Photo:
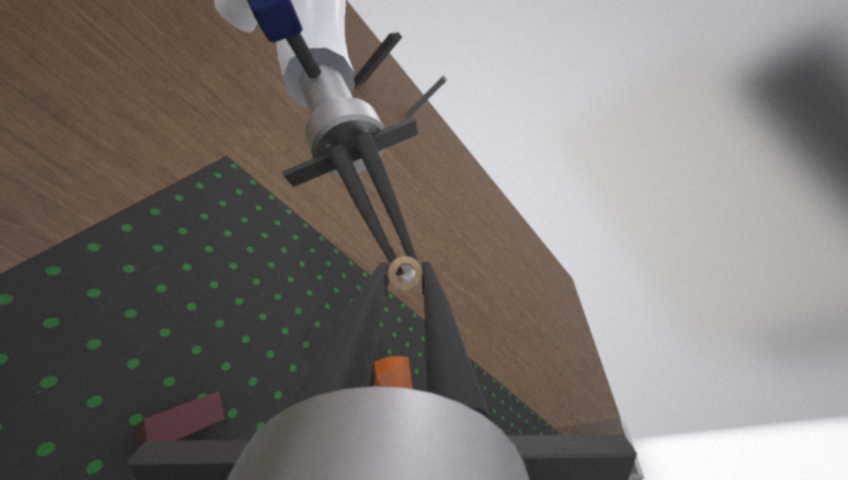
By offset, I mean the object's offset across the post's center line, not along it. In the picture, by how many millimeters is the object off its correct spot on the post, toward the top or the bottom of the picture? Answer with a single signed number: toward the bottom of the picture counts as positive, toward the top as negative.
+6.9 mm
